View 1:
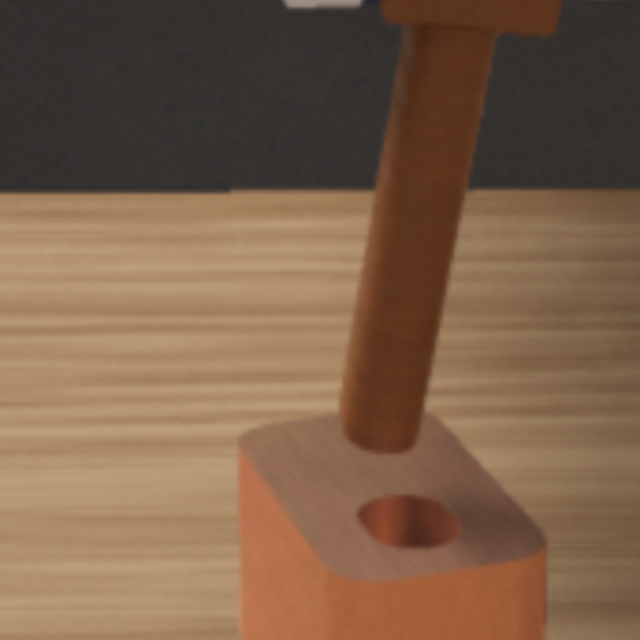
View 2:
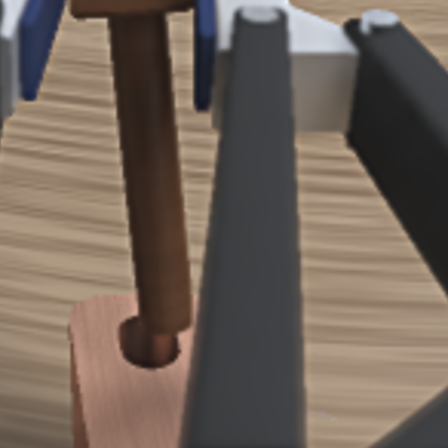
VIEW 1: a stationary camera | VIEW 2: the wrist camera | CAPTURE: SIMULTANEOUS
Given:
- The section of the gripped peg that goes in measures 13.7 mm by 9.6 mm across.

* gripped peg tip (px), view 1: (377, 420)
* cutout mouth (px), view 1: (409, 521)
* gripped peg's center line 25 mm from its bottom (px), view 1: (409, 246)
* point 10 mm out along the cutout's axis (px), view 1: (408, 445)
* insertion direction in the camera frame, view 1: [0.01, 0.97, 0.22]
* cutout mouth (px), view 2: (148, 340)
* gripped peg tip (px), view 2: (167, 316)
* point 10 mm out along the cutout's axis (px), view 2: (150, 304)
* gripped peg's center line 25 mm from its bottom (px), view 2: (154, 193)
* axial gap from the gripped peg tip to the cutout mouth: 1.14 cm
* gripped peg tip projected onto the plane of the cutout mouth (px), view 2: (164, 358)
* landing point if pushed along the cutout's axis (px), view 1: (378, 507)

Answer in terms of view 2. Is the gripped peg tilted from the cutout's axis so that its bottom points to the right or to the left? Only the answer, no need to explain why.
right

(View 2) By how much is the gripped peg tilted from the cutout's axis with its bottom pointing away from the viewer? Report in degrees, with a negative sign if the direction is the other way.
-13

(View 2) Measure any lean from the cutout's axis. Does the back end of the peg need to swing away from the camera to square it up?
No

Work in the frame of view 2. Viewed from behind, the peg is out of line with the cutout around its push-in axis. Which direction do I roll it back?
Counterclockwise

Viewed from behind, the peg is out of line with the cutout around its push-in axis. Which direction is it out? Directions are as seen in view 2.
Clockwise

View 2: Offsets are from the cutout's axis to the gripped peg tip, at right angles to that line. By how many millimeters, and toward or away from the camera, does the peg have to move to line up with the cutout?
4.6 mm away from the camera.

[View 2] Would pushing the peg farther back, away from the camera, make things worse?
No
